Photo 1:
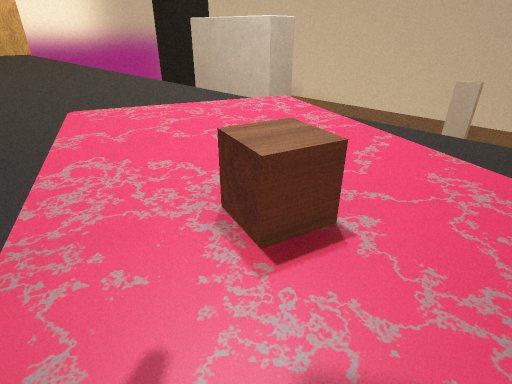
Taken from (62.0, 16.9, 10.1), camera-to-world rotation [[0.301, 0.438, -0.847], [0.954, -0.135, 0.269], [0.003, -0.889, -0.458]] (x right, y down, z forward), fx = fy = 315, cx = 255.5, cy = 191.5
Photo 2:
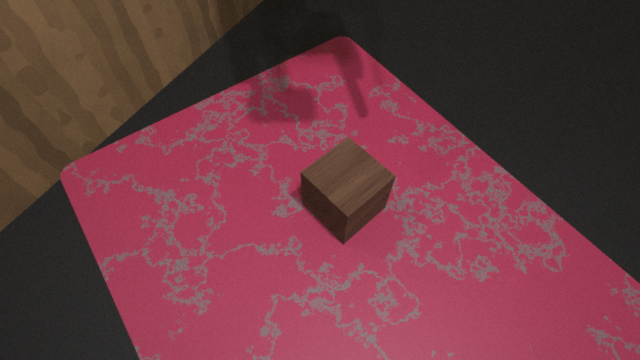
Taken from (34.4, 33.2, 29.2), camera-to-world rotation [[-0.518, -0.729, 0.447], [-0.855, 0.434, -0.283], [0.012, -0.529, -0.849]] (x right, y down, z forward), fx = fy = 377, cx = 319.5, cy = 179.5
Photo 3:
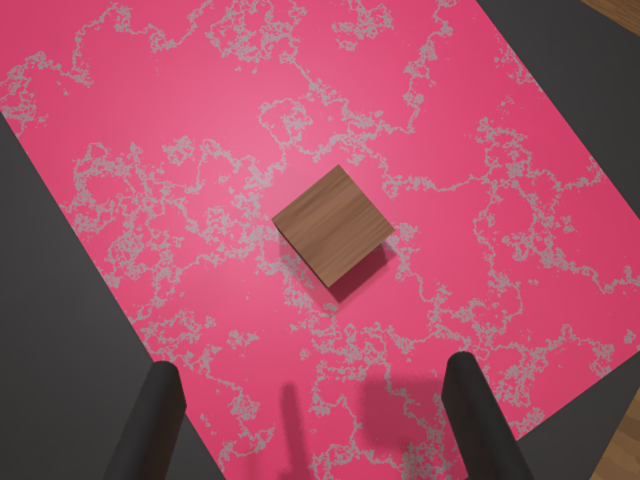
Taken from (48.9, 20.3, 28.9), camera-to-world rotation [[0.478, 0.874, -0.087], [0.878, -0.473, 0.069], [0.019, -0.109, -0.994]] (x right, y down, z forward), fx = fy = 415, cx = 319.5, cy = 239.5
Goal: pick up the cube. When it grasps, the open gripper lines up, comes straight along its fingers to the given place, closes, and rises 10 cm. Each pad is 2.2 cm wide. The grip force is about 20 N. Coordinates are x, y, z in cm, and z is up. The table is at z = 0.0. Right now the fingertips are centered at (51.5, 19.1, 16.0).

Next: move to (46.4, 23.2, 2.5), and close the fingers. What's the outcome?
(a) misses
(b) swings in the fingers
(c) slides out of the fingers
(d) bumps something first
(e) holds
e

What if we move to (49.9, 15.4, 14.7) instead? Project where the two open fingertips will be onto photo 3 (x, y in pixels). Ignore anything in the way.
(75, 385) and (313, 378)

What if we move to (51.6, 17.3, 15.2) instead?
(142, 410) and (389, 402)
